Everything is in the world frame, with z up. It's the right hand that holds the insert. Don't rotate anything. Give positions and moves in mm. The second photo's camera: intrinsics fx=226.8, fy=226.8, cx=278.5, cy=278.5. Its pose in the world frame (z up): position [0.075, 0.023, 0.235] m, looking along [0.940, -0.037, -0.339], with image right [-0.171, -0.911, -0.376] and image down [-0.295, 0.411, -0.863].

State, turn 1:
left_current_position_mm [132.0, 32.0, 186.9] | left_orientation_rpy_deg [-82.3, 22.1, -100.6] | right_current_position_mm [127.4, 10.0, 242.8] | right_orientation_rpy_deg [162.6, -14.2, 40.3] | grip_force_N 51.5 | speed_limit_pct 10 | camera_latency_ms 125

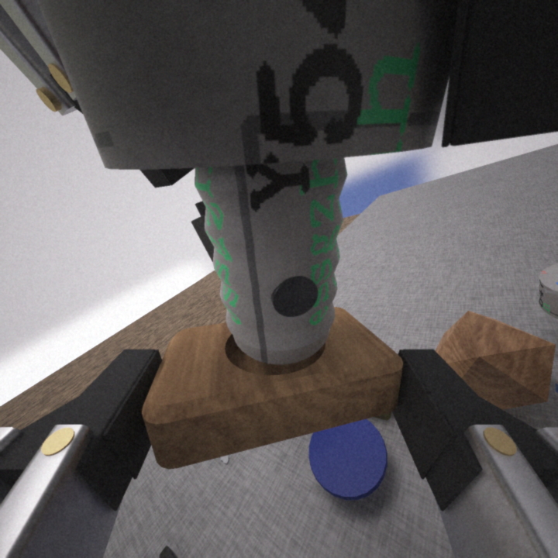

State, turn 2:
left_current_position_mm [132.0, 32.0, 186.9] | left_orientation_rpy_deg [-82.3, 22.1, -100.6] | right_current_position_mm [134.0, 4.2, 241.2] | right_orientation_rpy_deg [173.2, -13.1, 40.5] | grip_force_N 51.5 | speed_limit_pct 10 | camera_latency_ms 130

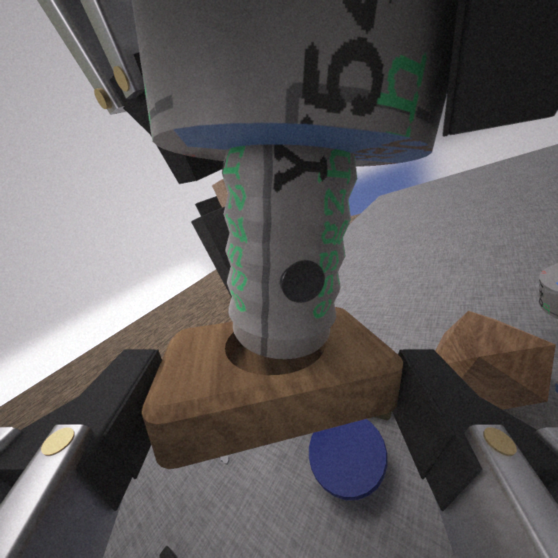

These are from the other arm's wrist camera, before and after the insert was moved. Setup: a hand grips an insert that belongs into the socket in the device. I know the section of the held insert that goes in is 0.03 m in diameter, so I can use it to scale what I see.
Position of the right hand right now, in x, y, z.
[134.0, 4.2, 241.2]
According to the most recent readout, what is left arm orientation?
[-82.3, 22.1, -100.6]
